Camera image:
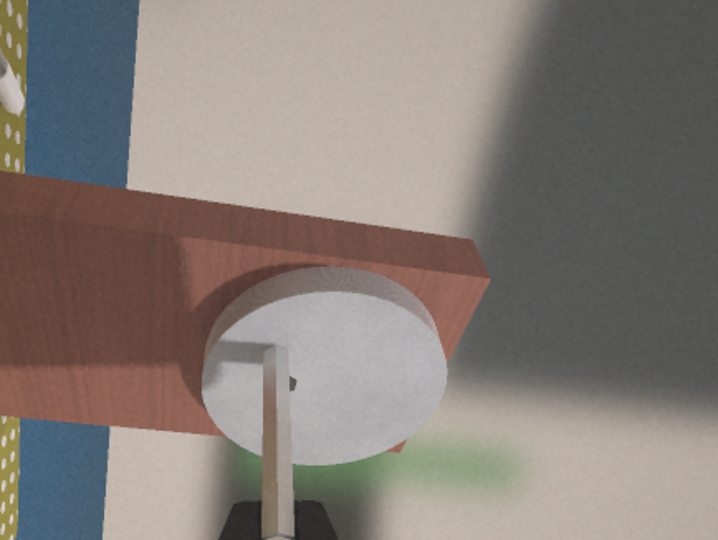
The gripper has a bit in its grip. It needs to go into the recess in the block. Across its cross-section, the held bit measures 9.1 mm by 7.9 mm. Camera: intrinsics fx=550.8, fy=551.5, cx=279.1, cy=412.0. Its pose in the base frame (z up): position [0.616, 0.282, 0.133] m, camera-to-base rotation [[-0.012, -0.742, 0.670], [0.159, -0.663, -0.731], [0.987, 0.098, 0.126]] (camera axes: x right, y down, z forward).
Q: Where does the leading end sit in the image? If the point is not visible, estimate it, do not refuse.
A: (276, 355)
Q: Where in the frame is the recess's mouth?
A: (283, 384)
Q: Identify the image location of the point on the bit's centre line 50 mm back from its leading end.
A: (277, 484)
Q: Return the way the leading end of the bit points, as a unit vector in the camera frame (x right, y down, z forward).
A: [-0.01, -0.74, 0.67]
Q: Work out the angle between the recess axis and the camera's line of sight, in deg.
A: 45°
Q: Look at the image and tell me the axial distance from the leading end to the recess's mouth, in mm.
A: 0 mm
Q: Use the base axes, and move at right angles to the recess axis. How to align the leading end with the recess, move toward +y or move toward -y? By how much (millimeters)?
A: -y, 13 mm
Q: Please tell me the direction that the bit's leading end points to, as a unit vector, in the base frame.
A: [1.00, 0.00, 0.00]
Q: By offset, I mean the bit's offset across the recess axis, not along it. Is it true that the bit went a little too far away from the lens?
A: No
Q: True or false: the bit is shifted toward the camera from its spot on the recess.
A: True
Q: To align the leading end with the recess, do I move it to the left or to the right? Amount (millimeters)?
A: Right, 2 mm
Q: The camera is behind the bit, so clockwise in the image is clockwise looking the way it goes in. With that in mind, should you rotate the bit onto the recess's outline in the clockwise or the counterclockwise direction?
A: Rotate it in the clockwise direction.
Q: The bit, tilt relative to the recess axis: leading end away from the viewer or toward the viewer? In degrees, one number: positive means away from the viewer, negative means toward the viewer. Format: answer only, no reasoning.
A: 0
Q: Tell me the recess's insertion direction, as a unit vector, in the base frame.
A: [1.00, 0.00, 0.00]
